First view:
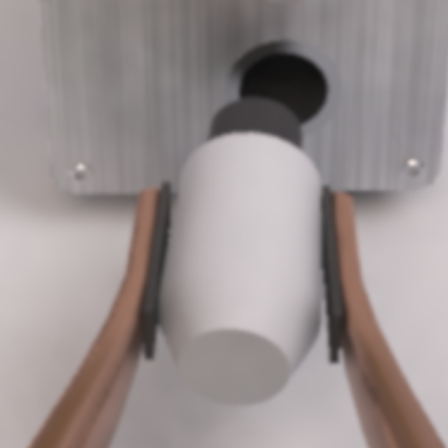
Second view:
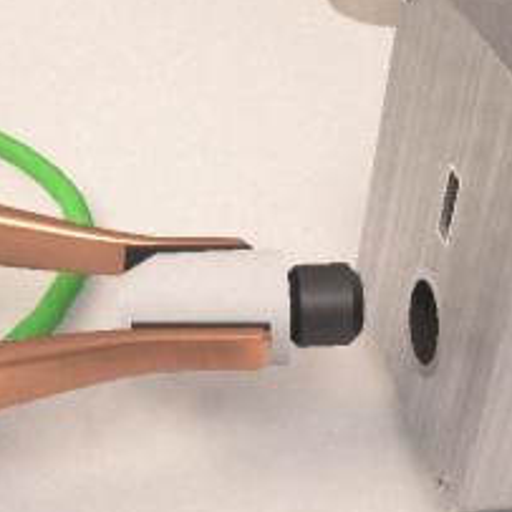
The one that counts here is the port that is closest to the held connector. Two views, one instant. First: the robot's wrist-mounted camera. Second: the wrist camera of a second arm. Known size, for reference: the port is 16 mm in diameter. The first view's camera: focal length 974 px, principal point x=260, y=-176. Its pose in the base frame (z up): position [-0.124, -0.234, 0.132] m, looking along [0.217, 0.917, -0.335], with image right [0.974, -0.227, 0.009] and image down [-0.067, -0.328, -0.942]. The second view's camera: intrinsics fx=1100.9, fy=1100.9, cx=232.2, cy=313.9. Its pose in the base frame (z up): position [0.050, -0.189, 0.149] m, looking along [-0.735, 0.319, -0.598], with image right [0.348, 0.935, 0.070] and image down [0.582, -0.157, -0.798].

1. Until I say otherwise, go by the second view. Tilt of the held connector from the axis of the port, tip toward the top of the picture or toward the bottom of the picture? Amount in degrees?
0°
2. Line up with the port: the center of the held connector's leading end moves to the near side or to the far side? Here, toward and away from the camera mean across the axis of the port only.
near side
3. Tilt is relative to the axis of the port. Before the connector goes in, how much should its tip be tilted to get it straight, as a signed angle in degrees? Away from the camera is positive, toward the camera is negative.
+7°
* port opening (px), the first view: x=283, y=91
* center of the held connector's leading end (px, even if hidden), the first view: x=256, y=125
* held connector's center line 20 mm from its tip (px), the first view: x=247, y=218
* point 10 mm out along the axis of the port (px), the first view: x=286, y=126
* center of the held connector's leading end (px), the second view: x=359, y=303
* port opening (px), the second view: x=423, y=321
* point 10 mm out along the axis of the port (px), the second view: x=371, y=324
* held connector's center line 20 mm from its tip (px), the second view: x=251, y=308
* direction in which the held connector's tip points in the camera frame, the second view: [1.00, -0.05, 0.04]
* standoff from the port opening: 11.1 mm
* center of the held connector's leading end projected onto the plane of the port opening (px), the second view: x=416, y=300
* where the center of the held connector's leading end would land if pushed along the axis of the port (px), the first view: x=255, y=86
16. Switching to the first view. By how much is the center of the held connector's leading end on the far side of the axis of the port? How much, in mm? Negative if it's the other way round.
-1.4
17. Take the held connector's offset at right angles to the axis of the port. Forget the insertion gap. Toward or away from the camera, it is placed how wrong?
Too much toward the camera
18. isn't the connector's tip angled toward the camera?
yes
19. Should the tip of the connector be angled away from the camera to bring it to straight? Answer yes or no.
yes
